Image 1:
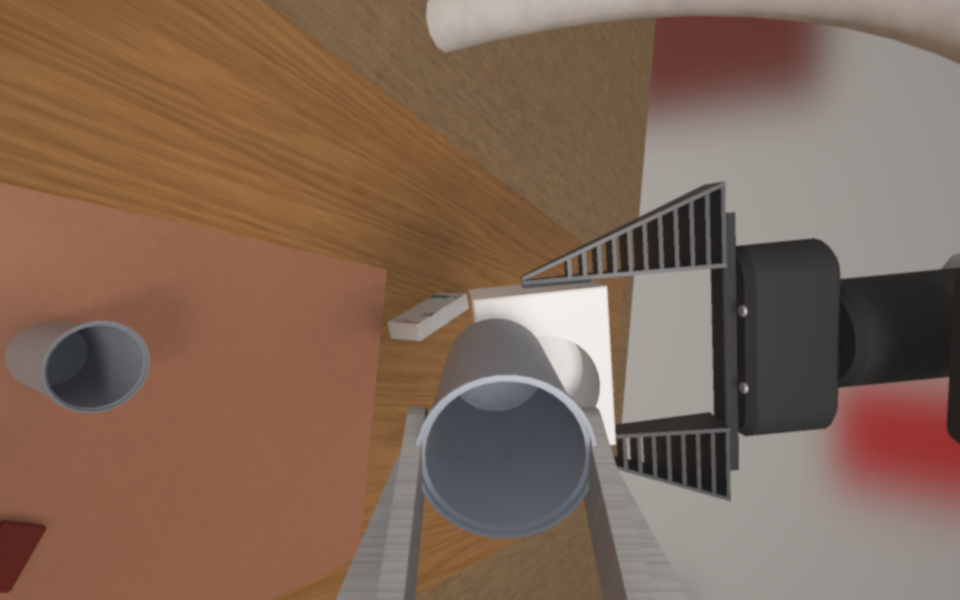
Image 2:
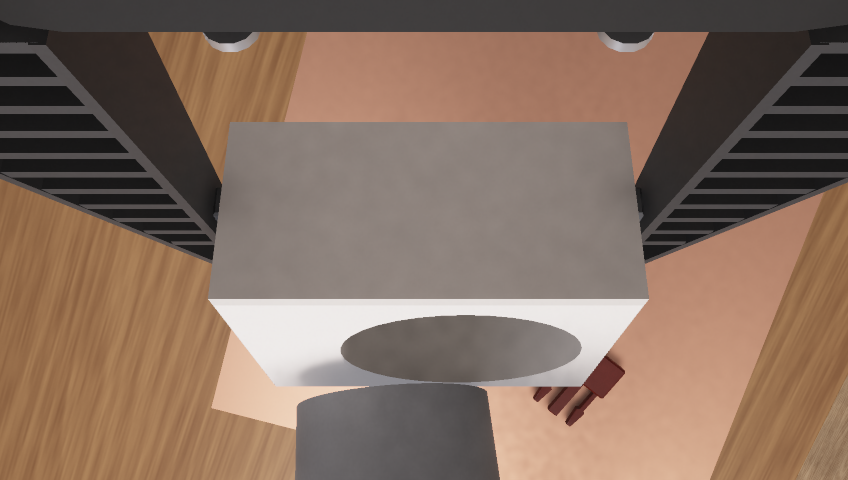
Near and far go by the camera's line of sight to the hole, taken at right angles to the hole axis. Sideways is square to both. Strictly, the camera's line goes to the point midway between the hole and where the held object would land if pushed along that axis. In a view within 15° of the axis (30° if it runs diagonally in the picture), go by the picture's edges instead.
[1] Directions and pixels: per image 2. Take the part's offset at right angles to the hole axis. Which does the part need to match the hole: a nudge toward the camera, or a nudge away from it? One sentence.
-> It needs a nudge toward the camera.

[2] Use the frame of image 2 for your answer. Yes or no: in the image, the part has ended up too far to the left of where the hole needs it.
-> Yes

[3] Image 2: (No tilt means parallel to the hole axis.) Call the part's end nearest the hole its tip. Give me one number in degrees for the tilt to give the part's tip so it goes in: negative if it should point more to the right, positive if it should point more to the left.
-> -5°

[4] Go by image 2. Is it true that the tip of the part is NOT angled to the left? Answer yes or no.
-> no

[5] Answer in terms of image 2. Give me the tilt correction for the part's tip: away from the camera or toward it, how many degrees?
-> Away from the camera, 4°

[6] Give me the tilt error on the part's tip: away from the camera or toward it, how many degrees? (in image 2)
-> Toward the camera, 4°

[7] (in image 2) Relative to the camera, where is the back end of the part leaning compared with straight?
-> Away from the camera
